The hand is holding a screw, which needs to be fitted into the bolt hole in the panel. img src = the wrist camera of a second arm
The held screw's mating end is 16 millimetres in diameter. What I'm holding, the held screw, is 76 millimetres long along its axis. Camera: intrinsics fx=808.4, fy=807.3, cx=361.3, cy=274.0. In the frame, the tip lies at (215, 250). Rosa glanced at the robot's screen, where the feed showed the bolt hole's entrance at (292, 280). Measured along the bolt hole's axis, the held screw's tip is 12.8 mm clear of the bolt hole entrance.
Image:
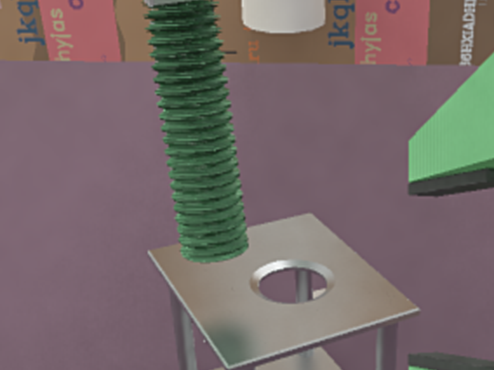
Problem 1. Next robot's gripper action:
Swing the screw's top 3° right and 8° towards the camera, pivoting on its tip. Move the screw 17.7 mm right and 5.8 mm away from the camera. Then push it straight in.

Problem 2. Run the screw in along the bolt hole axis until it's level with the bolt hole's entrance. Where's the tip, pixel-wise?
(219, 298)

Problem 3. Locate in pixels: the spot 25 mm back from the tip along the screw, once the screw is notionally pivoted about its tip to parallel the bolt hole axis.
(205, 148)
